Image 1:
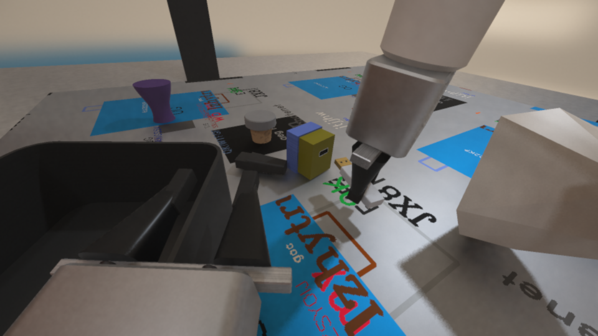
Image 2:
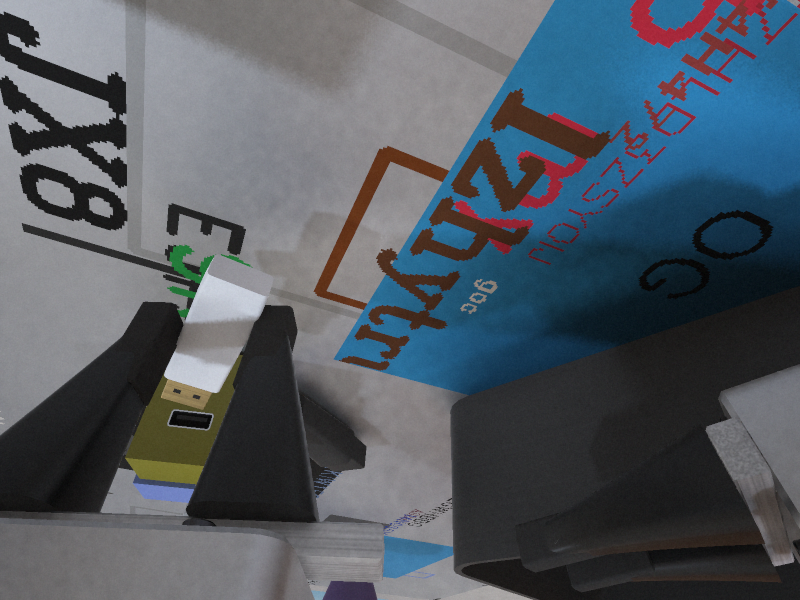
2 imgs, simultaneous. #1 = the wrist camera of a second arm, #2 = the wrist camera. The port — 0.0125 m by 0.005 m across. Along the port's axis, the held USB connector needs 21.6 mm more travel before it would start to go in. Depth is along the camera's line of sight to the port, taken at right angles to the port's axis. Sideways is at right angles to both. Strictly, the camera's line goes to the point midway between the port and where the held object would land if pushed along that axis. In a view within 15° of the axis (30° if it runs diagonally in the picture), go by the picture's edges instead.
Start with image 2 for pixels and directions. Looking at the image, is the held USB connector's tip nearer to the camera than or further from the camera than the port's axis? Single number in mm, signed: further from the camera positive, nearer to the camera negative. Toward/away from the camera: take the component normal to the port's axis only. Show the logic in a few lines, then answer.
Image 2: tip at x=184, y=397, port at x=190, y=419
Image 1: tip at x=340, y=159, port at x=323, y=152
Let g be the gap along the axis, d the offset away from image 2's camera, and s the offset to the right in image 2
s ≈ 0.5 mm
In image 2 it looks 6.5 mm out along the axis: 0.46 g + 0.89 d = 6.5
In image 1 it looks 16.5 mm out along the axis: 0.86 g + 0.49 d - 0.17 s = 16.5
Solving: g = 21.4 mm, d = -3.8 mm
Answer: -3.8
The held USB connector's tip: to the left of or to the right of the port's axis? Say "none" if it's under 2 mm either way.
none
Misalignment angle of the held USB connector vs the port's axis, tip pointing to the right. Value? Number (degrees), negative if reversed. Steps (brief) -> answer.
Tip at x=184, y=397
50 mm back along its center line: x=237, y=285
If it were straight, that would be at x=143, y=285
The difference has a component of 88.7 px to the right
At about 4.92 px/mm, that's 88.7 / 4.92 = 18.0 mm
Its rear end leans asin(18.0 / 50) = 21° that way, so its tip points to the left
Answer: -21
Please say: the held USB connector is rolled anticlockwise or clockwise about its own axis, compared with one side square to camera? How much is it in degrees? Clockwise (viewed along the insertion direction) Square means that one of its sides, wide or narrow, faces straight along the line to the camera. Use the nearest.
Anticlockwise, 3°
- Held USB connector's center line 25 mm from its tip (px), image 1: x=355, y=178
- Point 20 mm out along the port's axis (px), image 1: x=339, y=160
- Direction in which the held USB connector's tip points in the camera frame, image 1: [-0.39, -0.65, 0.65]
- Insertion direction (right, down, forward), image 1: [-0.69, -0.44, 0.57]
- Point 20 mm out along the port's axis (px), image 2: x=179, y=390
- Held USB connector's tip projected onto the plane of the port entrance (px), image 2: x=196, y=429
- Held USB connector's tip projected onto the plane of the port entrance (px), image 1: x=322, y=150
